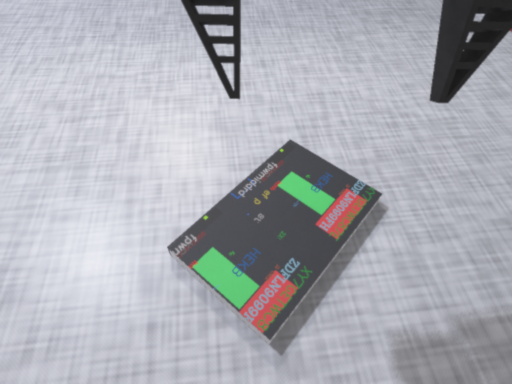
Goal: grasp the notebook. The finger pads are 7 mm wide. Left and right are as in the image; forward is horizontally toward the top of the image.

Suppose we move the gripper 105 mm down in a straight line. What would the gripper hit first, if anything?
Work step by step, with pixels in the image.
Path of the gripper's tip: (337, 100) to (300, 231)
Height above the table: 142 mm to 37 mm
Nothing is in the way.
Answer: Nothing
